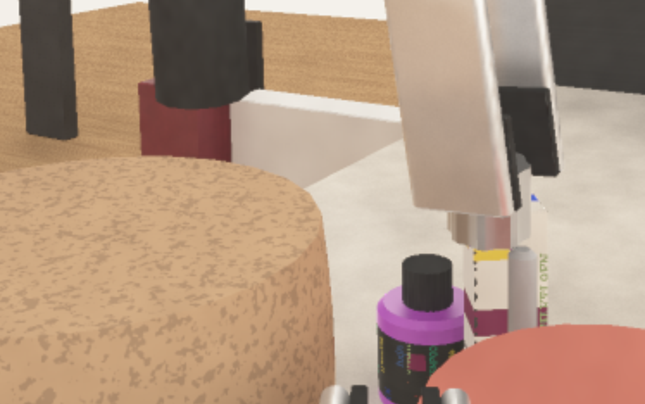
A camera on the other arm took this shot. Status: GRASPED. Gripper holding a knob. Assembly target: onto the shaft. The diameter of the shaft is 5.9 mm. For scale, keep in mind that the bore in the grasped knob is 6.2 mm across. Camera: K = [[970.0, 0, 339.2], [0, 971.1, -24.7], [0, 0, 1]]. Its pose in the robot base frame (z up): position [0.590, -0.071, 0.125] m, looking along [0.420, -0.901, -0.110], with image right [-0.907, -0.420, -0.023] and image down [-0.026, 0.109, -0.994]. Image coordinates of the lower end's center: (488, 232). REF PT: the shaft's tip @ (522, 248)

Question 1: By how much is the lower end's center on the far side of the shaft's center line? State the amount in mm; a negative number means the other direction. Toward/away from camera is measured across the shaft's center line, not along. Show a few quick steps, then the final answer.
Lower end at (488, 232), shaft at (522, 248)
Gap along the axis ≈ 0.8 mm
Pushed straight on, it lands at (488, 236)
Its miss has a component of 11.2 px away from the camera
Scale that way ≈ 1.84 px/mm
Offset = 11.2 / 1.84 = 6.1 mm
Answer: 6.1
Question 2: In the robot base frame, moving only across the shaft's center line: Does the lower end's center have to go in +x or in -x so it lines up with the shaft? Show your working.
Move right ≈ 6.9 mm, along [-0.96, -0.26, 0.00]
Move away from the camera ≈ -6.1 mm, along [0.26, -0.96, 0.00]
x: 6.9 × -0.96 + -6.1 × 0.26 = -8.2 mm
Answer: -x
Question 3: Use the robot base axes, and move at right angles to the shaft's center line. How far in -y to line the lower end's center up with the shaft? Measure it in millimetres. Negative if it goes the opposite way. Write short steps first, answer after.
Move right ≈ 6.9 mm, along [-0.96, -0.26, 0.00]
Move away from the camera ≈ -6.1 mm, along [0.26, -0.96, 0.00]
y: 6.9 × -0.26 + -6.1 × -0.96 = 4.1 mm
Answer: -4.1
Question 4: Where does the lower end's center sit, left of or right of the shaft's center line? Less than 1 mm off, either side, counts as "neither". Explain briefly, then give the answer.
Lower end at (488, 232), shaft at (522, 248)
Gap along the axis ≈ 0.8 mm
Pushed straight on, it lands at (488, 236)
Its miss has a component of 33.5 px left
Scale that way ≈ 4.89 px/mm
Offset = 33.5 / 4.89 = 6.9 mm
Answer: Left
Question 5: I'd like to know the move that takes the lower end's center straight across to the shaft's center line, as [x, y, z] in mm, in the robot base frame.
[-8.2, 4.0, 0.0]
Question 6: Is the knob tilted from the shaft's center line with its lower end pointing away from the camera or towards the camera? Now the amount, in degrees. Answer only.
5° away
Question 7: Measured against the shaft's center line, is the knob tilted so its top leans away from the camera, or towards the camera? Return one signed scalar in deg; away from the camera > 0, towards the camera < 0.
-5
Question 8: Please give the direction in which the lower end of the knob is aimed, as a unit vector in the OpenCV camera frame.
[0.04, 0.98, 0.19]
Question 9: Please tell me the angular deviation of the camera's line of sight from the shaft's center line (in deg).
68
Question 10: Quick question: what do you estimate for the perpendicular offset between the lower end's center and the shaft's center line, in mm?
9.2
